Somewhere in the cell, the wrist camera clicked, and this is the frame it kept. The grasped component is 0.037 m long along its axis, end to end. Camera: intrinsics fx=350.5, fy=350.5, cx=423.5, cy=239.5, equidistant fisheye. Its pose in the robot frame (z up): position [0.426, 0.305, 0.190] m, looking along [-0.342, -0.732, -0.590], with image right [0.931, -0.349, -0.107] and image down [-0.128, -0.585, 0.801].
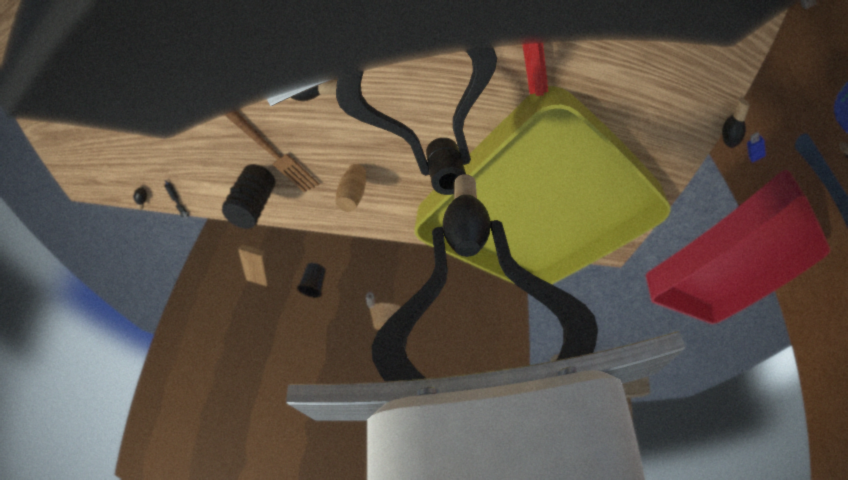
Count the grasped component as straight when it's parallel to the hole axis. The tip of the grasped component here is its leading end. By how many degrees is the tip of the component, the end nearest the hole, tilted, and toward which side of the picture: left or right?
8.9° to the right
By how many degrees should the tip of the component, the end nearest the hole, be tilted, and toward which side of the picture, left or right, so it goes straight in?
8.9° to the left
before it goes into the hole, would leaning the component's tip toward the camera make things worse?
no
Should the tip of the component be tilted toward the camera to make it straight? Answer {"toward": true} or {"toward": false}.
{"toward": true}
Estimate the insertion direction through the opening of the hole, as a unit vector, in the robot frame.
[-0.22, 0.00, -0.98]
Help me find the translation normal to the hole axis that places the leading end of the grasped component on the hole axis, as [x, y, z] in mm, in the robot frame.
[-6.1, 1.1, 1.4]
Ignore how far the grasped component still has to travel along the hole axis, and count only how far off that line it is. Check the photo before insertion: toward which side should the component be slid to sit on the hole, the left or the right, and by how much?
The left, 6 mm
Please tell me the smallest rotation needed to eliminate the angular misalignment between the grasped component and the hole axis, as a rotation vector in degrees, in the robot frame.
[3, 9, -1]
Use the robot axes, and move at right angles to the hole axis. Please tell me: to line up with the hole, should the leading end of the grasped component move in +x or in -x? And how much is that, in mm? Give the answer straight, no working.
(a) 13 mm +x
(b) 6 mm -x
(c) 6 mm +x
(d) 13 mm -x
b
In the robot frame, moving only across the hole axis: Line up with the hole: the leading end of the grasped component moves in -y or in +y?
+y
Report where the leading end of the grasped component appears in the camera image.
(465, 182)
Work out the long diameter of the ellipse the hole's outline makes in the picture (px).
21 px
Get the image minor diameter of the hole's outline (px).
16 px
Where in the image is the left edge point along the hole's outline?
(439, 184)
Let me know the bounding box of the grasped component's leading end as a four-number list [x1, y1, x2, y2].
[455, 174, 475, 189]
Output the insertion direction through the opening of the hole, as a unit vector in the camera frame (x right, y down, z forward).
[-0.10, -0.75, 0.65]
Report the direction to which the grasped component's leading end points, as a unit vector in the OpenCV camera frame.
[0.06, -0.76, 0.65]
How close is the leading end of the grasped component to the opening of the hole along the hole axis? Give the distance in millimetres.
2 mm
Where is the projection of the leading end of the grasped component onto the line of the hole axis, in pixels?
(450, 185)
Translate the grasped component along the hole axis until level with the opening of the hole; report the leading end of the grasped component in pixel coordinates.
(464, 178)
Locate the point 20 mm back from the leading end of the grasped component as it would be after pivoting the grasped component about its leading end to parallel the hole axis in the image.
(474, 215)
